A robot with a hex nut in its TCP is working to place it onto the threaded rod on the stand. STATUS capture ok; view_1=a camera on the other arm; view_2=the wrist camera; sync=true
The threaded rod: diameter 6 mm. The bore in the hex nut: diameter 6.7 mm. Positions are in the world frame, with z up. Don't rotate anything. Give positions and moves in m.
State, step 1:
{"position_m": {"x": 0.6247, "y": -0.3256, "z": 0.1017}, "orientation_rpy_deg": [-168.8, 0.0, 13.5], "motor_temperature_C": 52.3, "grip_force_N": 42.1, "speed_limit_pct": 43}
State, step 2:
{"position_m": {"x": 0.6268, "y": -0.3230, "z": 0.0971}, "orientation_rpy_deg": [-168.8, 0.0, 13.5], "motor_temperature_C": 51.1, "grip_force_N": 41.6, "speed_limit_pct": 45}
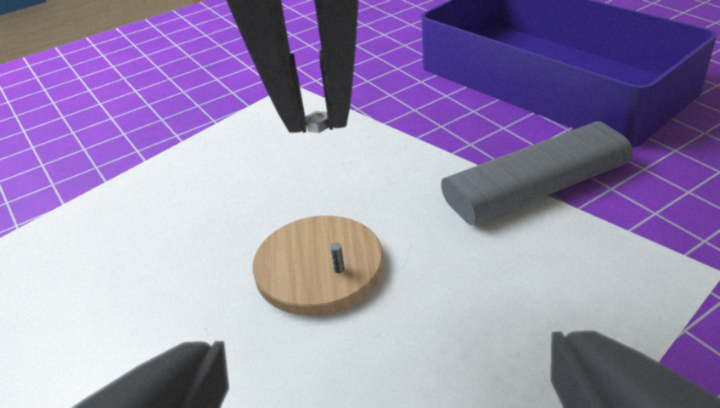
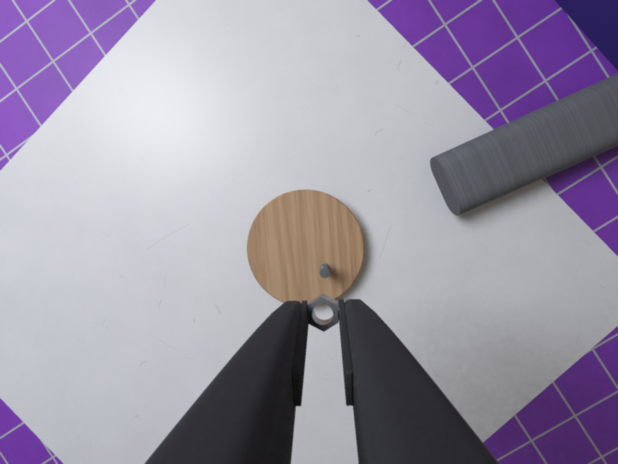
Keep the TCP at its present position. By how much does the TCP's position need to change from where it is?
{"x": 0.0000, "y": 0.0000, "z": 0.0000}

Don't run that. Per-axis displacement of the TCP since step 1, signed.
{"x": 0.0021, "y": 0.0026, "z": -0.0046}
